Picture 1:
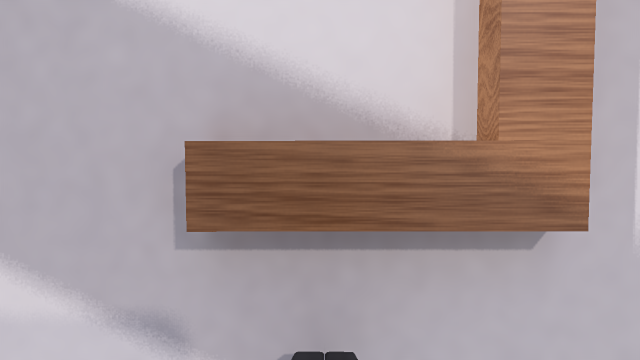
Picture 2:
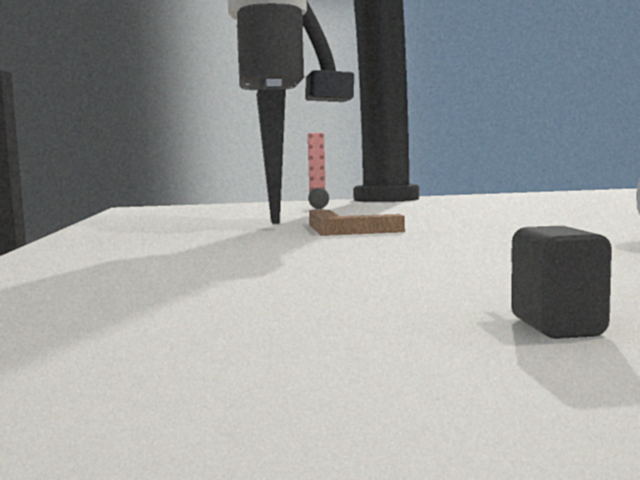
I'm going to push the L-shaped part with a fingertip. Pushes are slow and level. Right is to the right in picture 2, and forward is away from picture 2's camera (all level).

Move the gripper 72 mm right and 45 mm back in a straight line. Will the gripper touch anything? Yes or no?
Yes
